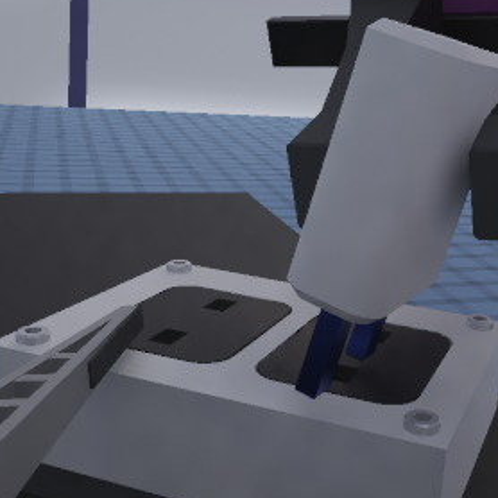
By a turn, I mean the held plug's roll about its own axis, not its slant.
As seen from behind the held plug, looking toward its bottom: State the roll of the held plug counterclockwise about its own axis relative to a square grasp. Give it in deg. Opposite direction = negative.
-3
